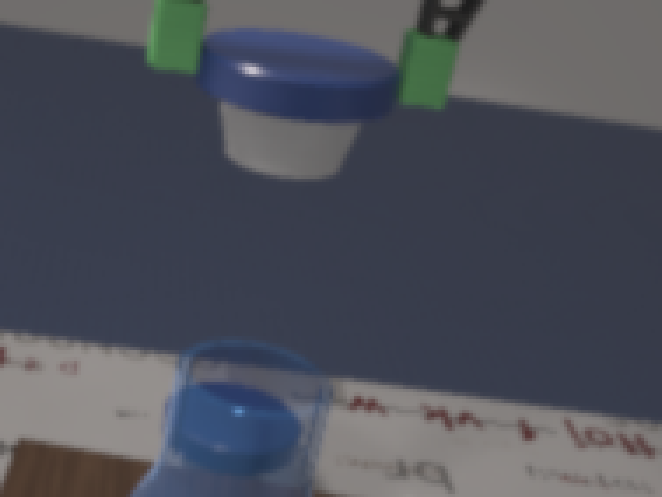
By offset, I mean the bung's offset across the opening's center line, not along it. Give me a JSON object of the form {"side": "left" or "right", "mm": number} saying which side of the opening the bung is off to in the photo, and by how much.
{"side": "left", "mm": 4}
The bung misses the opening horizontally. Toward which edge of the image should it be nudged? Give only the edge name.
right
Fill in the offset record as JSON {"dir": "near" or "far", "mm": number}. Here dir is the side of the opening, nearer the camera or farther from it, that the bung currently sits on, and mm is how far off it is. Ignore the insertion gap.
{"dir": "far", "mm": 7}
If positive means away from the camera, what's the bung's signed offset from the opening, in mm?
+7 mm
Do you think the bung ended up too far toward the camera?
No
